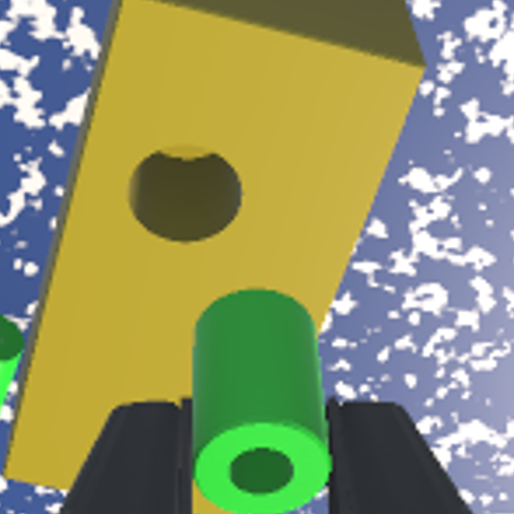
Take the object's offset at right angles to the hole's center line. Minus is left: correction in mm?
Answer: -8 mm
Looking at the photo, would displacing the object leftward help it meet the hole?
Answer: Yes
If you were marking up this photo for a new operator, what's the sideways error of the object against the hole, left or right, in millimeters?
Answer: Right, 8 mm
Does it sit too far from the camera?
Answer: No.
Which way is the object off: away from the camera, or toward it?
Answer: toward
